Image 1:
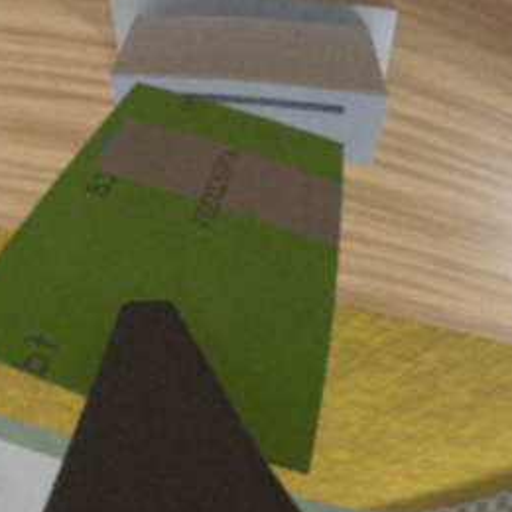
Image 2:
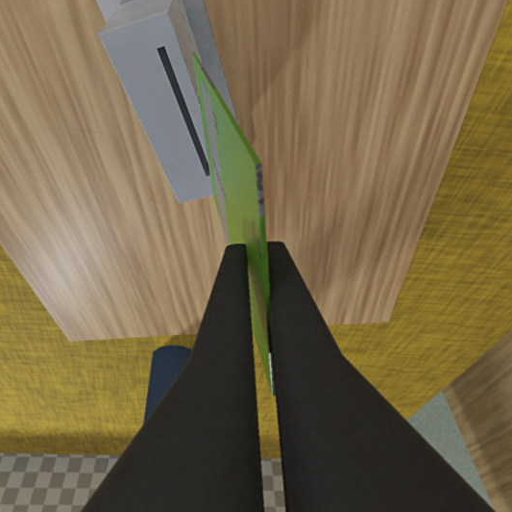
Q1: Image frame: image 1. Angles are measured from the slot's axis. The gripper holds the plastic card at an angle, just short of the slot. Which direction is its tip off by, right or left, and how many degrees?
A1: Right, 7 degrees
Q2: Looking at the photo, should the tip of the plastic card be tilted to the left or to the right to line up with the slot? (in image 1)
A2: To the left.
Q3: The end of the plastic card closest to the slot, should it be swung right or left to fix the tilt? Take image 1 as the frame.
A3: It should be swung left.
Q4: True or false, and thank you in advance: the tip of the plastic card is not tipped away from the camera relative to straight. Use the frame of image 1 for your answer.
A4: False
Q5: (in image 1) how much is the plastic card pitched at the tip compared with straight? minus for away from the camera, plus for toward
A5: -11°
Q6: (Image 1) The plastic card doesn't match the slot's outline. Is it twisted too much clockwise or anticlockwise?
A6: clockwise
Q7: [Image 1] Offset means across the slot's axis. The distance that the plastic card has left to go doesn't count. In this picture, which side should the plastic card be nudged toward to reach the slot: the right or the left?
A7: It should be nudged toward the right.
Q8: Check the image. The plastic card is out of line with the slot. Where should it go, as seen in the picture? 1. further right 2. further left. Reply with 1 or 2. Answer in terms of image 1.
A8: 1
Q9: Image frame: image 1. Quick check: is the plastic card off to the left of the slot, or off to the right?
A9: It's off to the left.
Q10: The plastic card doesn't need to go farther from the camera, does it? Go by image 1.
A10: Yes, it does.
